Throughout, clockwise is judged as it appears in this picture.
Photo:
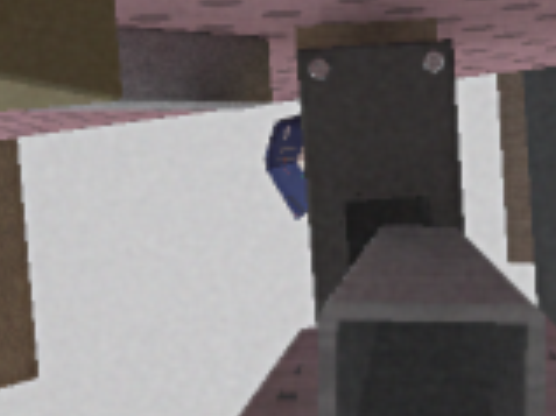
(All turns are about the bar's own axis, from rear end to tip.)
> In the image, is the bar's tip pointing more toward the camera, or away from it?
away
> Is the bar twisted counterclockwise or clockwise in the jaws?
clockwise
